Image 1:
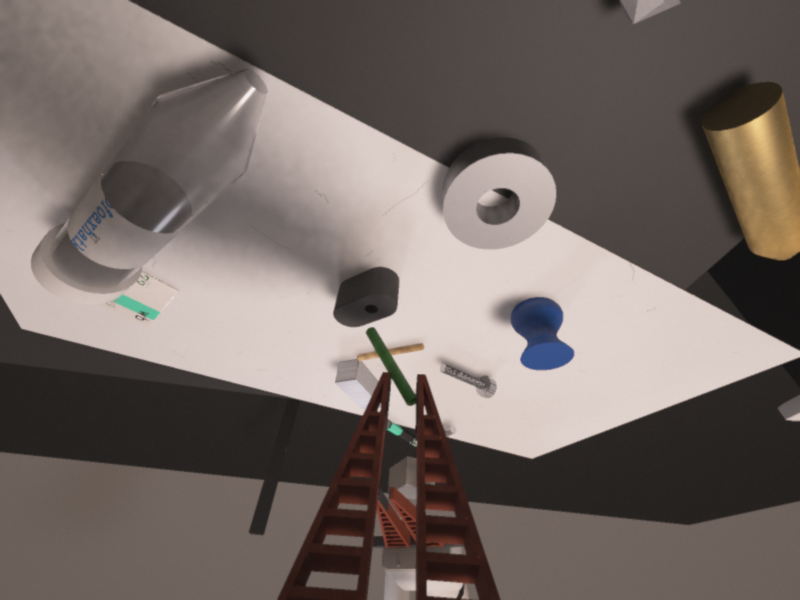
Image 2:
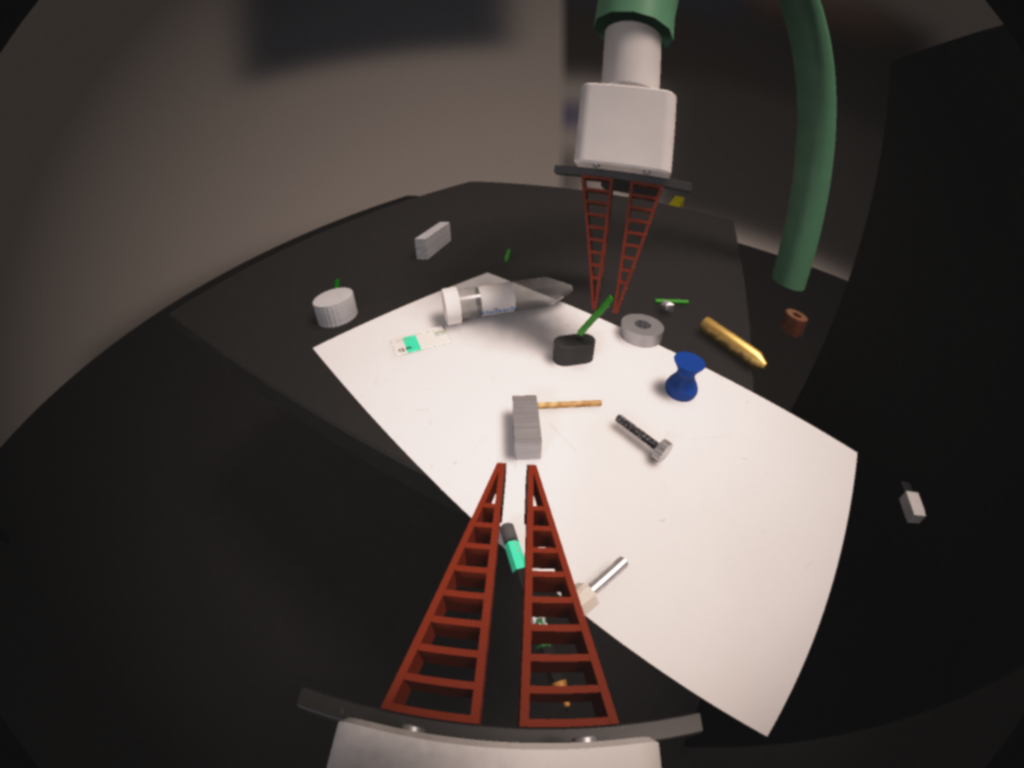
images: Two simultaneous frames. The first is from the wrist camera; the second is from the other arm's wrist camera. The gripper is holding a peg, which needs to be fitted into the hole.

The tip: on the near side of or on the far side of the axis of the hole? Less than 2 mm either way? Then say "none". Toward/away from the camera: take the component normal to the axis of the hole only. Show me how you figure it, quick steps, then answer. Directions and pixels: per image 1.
Image 1: tip at (369, 329), hole at (371, 309)
Image 2: tip at (579, 333), hole at (580, 339)
Let g be the gap along the axis, d the offset away from image 1's camera, and s the offset to the right in image 1
s ≈ 0.7 mm
In image 1 it looks 9.8 mm out along the axis: 0.77 g + 0.64 d = 9.8
In image 2 it looks 4.0 mm out along the axis: 0.85 g - 0.51 d - 0.15 s = 4.0
Solving: g = 8.1 mm, d = 5.5 mm
=> Far side

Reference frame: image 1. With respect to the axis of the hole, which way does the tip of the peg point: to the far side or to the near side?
Far side

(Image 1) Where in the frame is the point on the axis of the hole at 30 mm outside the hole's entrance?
(363, 363)

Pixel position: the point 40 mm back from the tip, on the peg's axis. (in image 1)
(410, 398)

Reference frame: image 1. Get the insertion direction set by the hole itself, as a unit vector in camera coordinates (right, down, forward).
[0.06, -0.74, 0.67]

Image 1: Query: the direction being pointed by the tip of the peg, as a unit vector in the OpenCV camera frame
[-0.47, -0.65, 0.60]

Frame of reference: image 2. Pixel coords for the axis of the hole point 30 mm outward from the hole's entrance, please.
(583, 305)

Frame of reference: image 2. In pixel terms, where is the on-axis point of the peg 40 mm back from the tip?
(611, 298)

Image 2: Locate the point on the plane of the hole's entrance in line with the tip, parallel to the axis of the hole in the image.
(578, 342)

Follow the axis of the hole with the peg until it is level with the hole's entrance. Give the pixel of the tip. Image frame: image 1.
(371, 316)

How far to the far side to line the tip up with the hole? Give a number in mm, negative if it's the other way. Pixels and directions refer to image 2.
+5.5

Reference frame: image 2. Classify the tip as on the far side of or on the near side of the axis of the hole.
Near side
